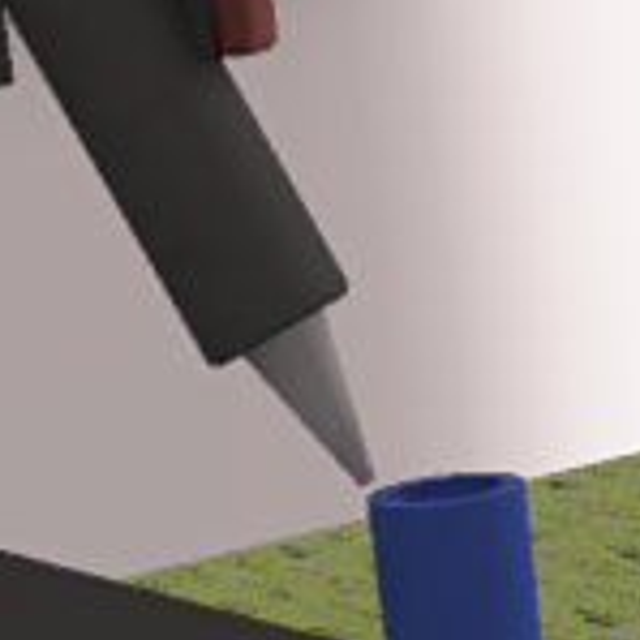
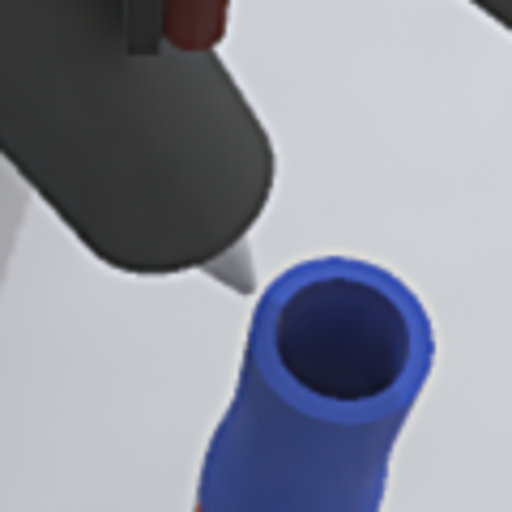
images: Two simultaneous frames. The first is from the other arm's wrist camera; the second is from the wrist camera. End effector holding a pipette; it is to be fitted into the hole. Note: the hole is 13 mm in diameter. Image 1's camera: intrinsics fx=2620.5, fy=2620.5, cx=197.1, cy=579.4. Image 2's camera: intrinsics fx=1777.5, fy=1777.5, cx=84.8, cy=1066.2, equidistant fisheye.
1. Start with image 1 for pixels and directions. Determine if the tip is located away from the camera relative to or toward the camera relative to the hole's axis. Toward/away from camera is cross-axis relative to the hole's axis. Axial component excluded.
Away
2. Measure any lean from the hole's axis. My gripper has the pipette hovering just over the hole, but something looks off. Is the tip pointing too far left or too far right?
Too far right.
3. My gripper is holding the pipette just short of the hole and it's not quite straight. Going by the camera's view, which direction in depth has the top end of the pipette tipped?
Away from the camera
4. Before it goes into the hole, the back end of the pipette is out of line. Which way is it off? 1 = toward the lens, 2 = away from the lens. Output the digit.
2
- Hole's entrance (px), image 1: (445, 488)
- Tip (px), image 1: (368, 483)
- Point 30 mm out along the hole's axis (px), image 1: (413, 218)
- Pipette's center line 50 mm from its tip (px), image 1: (147, 95)
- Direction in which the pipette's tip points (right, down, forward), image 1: [0.50, 0.86, 0.07]
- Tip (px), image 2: (247, 285)
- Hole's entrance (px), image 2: (342, 338)
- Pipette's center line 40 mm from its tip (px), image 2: (80, 63)
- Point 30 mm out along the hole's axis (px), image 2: (394, 193)
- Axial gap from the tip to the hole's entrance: 0.6 mm
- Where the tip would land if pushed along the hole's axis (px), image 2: (246, 288)
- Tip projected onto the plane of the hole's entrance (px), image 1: (369, 488)
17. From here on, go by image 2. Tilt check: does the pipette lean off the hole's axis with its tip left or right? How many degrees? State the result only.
Right, 23.0°
